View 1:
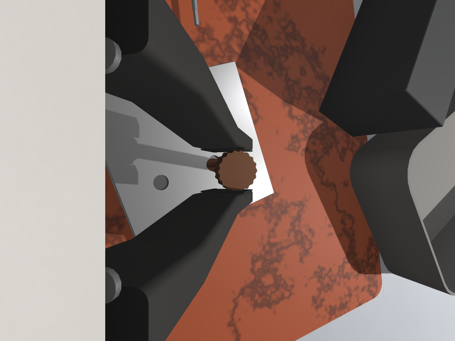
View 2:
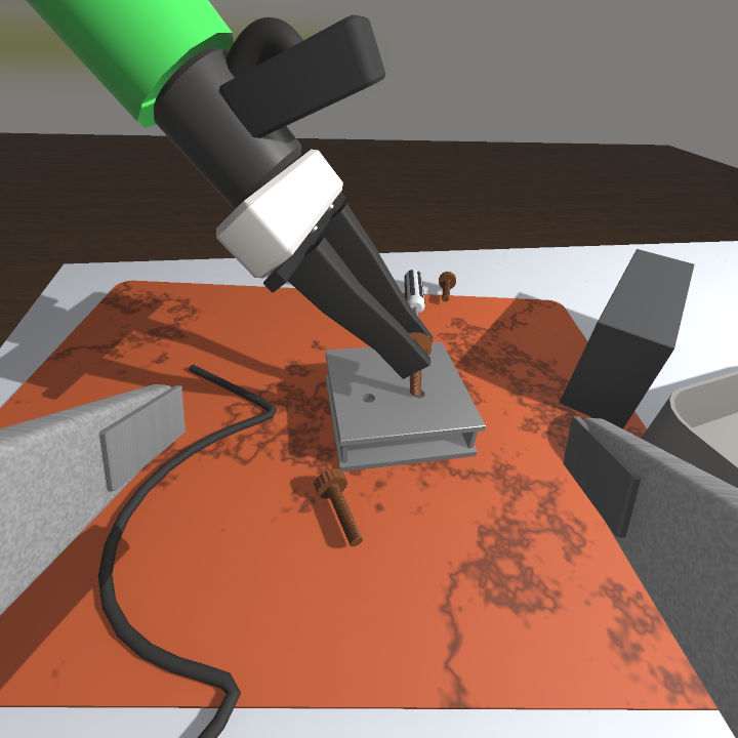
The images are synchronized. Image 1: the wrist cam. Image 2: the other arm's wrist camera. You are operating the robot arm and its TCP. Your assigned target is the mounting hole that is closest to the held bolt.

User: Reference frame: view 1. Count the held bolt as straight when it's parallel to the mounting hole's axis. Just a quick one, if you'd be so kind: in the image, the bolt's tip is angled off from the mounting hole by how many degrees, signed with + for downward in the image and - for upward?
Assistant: -4°
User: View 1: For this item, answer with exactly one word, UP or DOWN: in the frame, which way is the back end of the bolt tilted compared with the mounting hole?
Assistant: DOWN
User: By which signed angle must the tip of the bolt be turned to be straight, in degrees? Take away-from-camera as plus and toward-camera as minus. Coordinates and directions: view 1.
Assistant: -6°
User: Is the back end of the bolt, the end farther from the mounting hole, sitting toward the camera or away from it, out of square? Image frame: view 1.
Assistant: Toward the camera
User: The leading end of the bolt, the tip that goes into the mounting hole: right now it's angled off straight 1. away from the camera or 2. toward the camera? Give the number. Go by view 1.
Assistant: 1
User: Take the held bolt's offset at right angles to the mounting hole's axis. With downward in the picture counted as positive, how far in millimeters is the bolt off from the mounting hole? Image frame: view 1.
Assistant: +1 mm
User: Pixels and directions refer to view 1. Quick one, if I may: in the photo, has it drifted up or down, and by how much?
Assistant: Down, 1 mm
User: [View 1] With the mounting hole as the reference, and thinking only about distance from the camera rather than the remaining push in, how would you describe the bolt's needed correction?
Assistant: Further from the camera
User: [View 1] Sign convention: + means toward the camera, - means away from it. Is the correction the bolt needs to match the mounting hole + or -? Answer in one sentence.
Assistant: The correction is -.
